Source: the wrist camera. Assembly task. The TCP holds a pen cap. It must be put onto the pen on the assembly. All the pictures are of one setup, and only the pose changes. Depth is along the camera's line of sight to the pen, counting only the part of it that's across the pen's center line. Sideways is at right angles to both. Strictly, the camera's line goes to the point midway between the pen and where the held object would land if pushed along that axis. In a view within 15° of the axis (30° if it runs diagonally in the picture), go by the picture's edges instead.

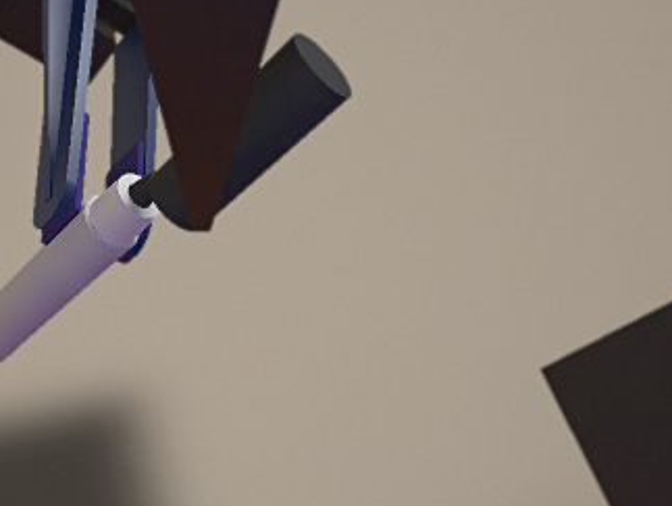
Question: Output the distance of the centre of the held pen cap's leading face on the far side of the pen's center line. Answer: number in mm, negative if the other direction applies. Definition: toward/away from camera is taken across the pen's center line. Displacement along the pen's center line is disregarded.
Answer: -5.5

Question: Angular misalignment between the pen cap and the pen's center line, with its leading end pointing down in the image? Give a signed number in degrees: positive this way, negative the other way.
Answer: 1.1

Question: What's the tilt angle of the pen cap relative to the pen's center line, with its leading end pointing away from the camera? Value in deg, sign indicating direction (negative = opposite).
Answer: -8.0

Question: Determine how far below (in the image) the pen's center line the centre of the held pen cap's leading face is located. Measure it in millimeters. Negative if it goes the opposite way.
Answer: 7.9

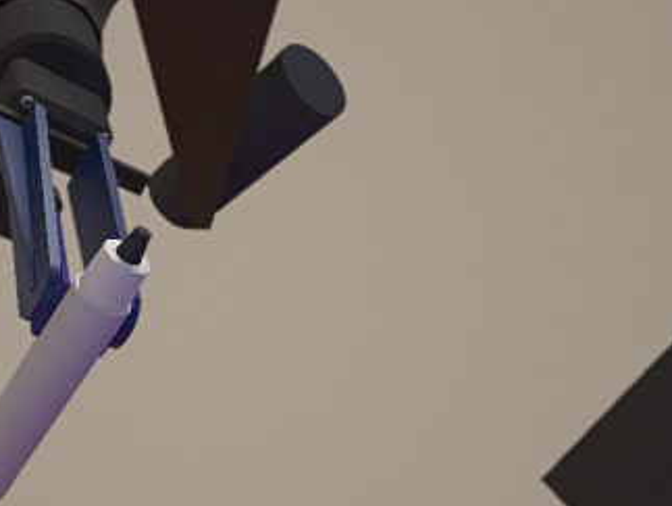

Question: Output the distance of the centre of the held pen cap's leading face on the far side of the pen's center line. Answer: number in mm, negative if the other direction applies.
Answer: 1.0

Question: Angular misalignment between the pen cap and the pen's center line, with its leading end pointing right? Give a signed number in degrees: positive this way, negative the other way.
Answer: -11.4

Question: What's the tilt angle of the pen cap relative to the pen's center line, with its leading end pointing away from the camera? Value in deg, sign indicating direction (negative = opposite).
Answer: 22.4

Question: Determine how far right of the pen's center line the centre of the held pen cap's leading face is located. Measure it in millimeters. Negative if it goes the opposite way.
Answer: 2.6

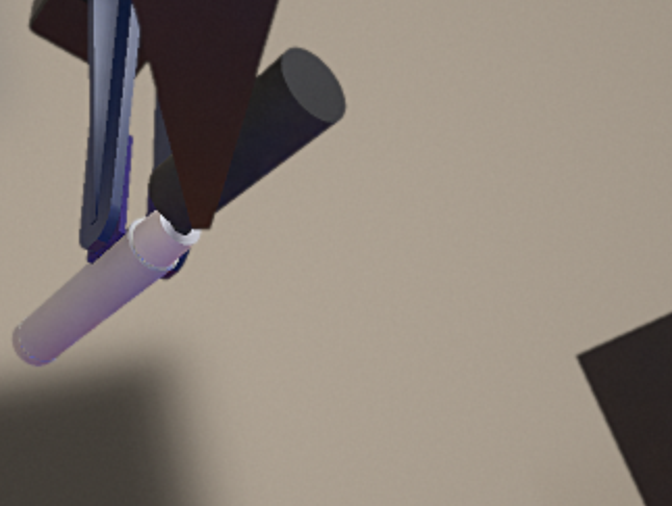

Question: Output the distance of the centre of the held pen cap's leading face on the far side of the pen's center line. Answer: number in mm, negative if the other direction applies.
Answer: -11.6

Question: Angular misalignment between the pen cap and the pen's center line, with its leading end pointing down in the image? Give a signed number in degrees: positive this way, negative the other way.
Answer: -1.1

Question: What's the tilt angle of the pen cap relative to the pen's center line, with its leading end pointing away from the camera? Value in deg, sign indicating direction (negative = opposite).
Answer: 2.0

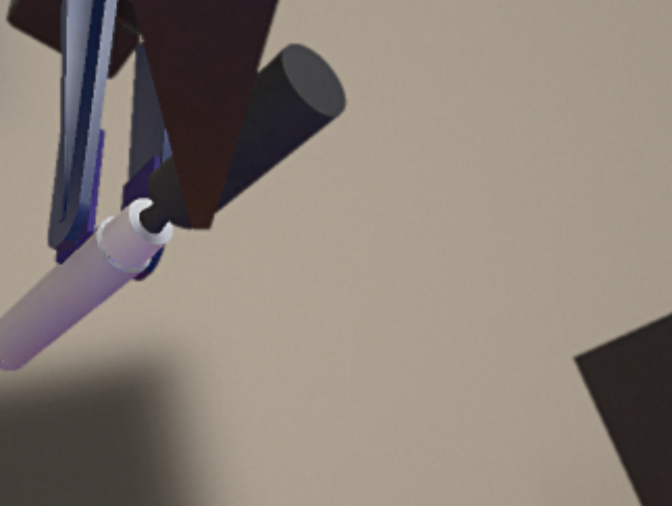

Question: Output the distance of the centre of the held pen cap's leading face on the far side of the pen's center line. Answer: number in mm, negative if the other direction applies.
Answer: 0.0

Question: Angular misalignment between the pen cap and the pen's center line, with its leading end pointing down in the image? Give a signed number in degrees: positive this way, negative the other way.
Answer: 0.0

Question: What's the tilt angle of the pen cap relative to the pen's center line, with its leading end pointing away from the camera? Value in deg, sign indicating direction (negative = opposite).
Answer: 0.0

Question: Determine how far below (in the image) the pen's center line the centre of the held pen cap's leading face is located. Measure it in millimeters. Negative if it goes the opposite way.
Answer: 0.0

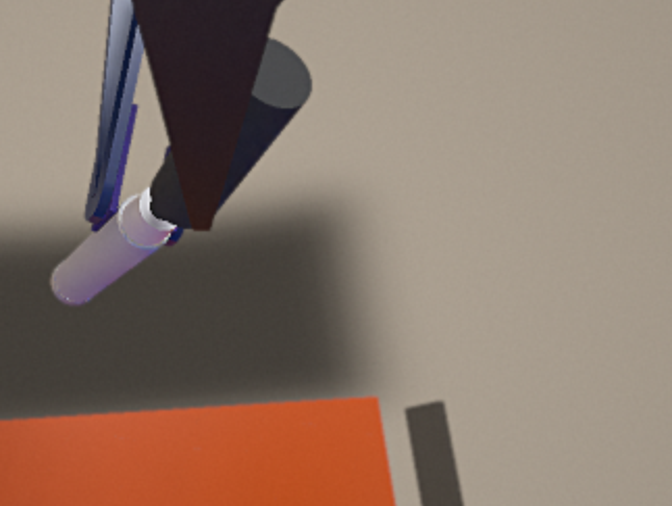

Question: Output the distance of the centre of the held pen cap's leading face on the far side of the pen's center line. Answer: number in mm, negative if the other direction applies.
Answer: -7.5

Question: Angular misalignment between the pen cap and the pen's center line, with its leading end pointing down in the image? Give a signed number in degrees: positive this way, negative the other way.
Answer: 9.3

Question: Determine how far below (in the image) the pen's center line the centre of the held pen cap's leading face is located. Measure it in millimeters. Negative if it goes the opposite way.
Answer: 1.8

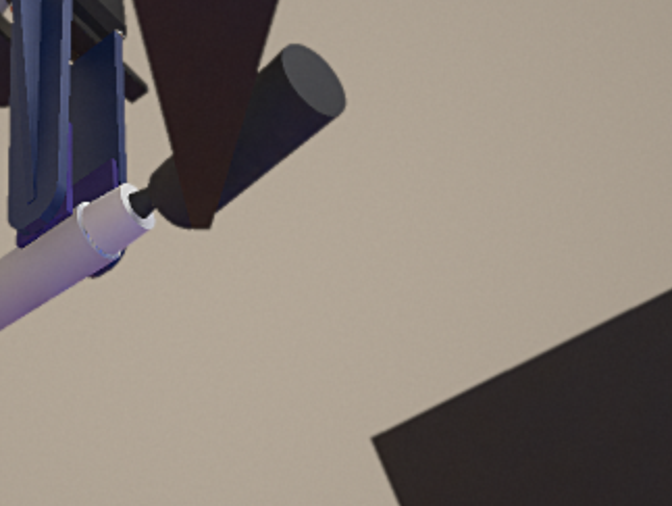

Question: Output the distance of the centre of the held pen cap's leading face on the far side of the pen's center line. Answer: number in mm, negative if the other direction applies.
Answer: -2.8

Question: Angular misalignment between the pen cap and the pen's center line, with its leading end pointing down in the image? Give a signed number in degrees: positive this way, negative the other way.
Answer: 6.6

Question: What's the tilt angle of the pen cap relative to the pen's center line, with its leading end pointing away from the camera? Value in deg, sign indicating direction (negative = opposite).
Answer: 19.1

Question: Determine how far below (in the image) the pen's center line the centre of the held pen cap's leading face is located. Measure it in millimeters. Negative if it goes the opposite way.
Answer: 4.0

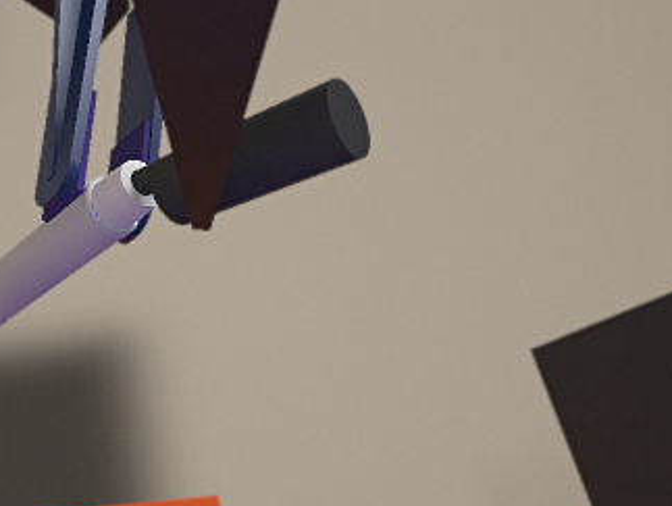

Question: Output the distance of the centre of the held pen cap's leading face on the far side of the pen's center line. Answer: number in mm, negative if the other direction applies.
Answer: -5.0

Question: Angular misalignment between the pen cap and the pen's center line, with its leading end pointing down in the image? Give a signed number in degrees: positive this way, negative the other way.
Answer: -10.9

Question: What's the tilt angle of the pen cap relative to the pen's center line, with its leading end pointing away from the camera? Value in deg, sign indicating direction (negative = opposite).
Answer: -2.9

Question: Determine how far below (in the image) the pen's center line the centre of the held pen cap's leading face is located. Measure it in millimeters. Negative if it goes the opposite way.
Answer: 6.8

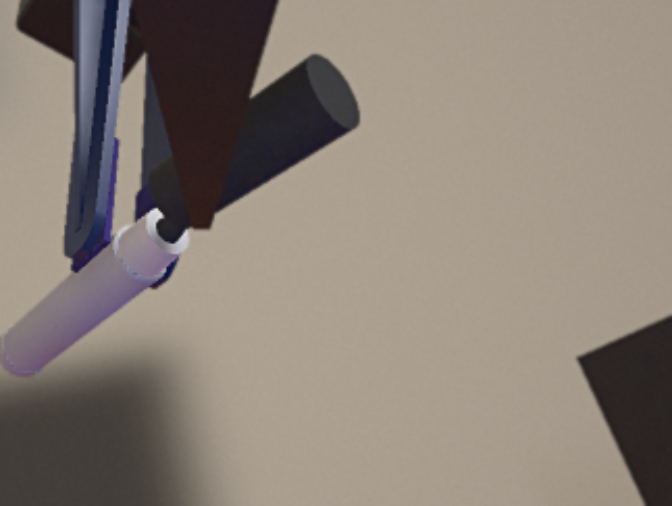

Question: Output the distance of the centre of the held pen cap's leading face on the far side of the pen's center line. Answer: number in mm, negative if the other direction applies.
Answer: -2.7

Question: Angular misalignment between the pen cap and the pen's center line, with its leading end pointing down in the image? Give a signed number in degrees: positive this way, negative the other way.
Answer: -6.1

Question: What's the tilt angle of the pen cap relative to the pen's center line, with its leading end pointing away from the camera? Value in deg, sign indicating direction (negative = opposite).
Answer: -4.7

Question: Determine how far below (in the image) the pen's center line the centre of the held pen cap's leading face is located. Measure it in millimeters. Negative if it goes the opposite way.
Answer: -5.7
